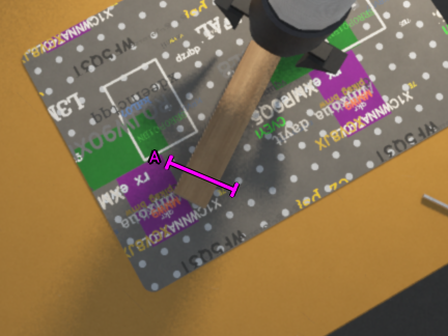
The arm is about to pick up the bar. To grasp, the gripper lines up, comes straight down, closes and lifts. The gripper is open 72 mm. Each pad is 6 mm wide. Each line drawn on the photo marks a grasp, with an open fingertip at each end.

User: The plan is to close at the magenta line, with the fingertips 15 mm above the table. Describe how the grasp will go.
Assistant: It's held firmly, and lifts cleanly.
